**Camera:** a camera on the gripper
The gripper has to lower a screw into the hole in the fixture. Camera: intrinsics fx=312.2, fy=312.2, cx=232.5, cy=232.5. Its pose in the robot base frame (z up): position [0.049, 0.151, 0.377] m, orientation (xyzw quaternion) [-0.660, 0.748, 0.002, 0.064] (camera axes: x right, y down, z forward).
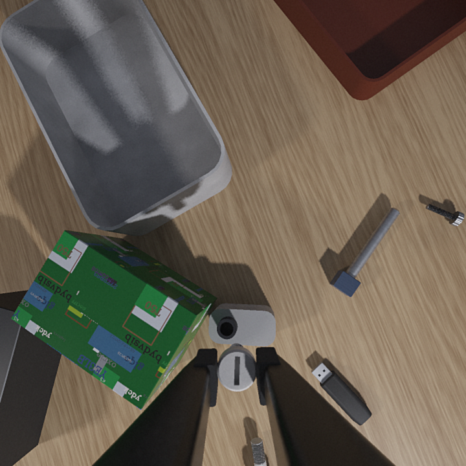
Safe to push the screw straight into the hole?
No. Swing the screw's tail end 5.4° left and 2.0° down in the image, pivoting on its tip. Move the screw 12 mm left and 1 mm up in the image. Then guide it straight in.
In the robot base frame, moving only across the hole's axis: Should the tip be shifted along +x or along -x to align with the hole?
+x
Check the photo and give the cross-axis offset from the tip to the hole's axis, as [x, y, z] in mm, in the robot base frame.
[2.6, 11.8, 0.0]
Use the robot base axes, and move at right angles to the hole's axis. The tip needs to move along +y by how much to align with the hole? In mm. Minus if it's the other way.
12
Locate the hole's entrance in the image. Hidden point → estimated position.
x=226, y=329
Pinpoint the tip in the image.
x=236, y=351
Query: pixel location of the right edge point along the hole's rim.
x=233, y=329
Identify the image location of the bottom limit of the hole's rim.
x=226, y=336
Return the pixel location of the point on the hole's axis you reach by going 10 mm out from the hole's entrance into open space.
x=224, y=332
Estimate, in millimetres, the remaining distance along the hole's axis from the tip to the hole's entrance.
Can't tell exactly when looking along the axis: probably 35 to 61 mm. A side view would help.
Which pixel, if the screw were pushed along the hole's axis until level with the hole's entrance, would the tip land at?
x=242, y=331
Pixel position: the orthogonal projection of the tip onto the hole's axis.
x=216, y=349
